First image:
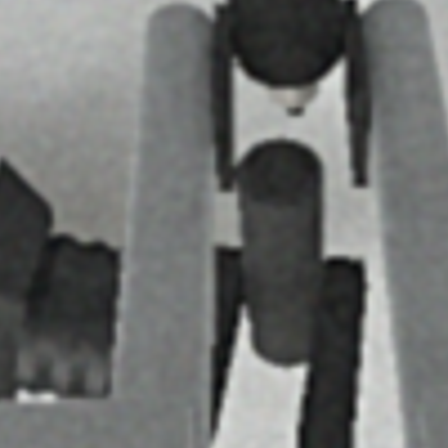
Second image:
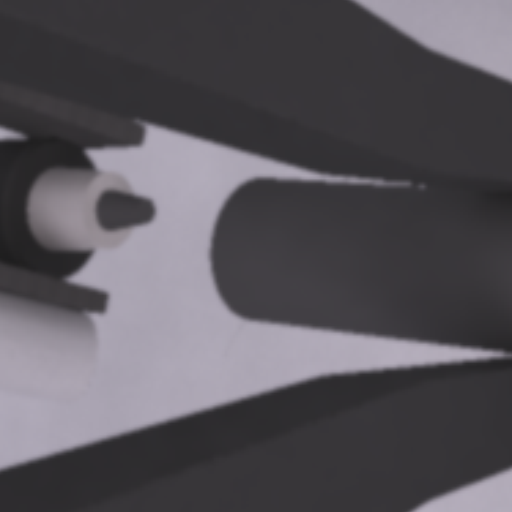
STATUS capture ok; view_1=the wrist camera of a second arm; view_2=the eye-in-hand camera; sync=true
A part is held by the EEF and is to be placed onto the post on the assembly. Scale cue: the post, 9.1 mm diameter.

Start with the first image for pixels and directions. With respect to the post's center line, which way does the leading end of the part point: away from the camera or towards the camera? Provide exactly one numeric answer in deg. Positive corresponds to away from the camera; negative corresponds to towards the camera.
1.3

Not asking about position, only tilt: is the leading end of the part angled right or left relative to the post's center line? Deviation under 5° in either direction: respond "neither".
neither

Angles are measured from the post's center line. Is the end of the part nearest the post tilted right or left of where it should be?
right

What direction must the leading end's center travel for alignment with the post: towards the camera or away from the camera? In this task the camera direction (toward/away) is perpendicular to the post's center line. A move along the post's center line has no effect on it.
towards

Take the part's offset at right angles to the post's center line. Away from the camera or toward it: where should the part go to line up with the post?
Toward it
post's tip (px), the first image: [295, 110]
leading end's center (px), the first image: [279, 170]
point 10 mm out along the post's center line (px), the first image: [299, 151]
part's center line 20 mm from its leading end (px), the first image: [283, 245]
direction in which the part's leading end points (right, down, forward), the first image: [-0.04, -0.68, -0.73]
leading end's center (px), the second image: [257, 249]
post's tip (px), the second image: [146, 211]
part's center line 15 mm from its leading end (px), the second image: [380, 260]
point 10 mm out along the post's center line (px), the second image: [219, 212]
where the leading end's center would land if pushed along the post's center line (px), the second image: [144, 244]
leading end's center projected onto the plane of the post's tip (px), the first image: [272, 109]

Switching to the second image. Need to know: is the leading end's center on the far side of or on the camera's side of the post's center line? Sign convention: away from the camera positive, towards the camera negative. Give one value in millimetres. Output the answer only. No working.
-0.2

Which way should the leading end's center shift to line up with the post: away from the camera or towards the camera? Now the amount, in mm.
0.2 mm away
